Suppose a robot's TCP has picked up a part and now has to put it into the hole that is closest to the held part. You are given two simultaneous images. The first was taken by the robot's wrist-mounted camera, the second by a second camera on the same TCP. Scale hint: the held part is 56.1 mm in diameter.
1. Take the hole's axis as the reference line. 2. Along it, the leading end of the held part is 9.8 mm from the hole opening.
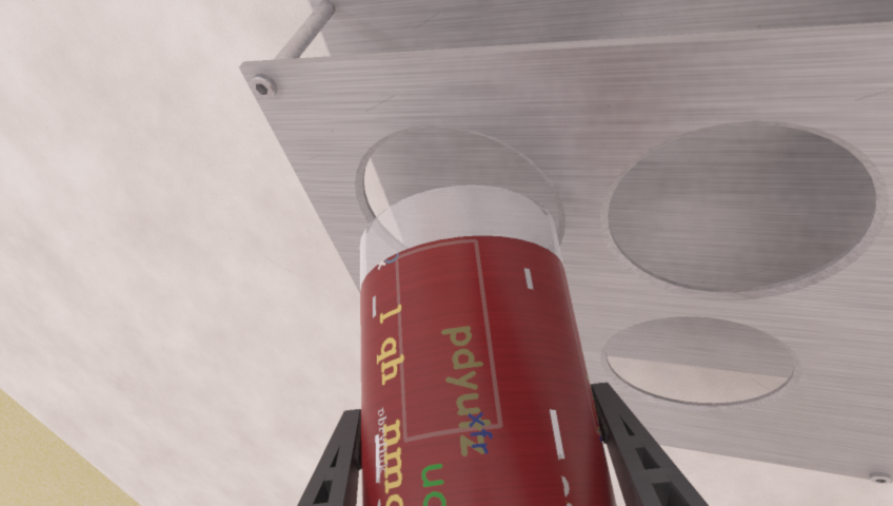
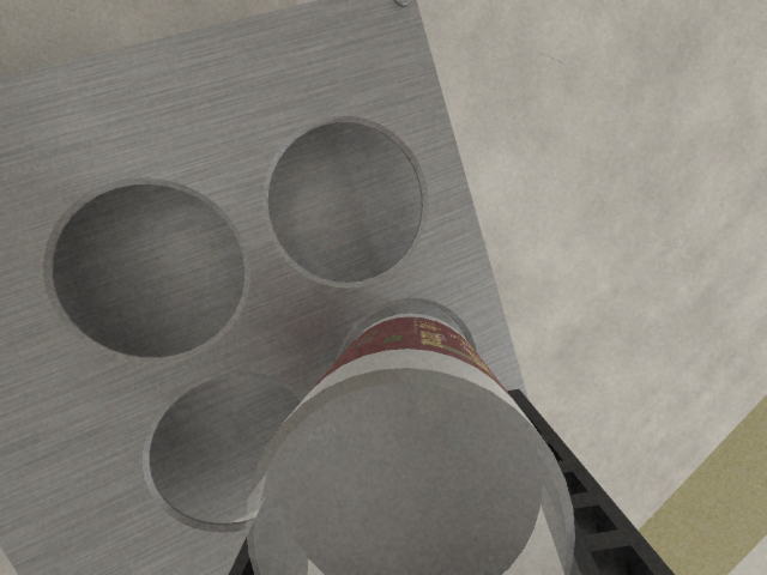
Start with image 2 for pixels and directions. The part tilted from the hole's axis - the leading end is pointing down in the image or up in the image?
Down
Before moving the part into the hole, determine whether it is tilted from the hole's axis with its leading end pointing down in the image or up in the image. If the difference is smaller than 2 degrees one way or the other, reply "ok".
Down
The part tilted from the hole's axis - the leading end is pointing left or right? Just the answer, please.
Right
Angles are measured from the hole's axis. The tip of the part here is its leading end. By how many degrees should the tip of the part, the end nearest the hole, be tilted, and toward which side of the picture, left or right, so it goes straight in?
21° to the left
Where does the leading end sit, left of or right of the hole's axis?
Left
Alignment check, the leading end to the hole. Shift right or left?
Right
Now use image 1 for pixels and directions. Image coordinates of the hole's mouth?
(456, 213)
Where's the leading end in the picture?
(457, 239)
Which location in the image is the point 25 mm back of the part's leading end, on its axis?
(466, 319)
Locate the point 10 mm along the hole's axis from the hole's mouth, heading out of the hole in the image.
(448, 238)
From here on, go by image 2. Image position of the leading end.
(410, 383)
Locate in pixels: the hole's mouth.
(408, 374)
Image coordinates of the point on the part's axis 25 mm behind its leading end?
(410, 400)
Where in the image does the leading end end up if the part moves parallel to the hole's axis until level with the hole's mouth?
(402, 375)
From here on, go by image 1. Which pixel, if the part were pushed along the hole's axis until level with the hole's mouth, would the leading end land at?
(465, 215)
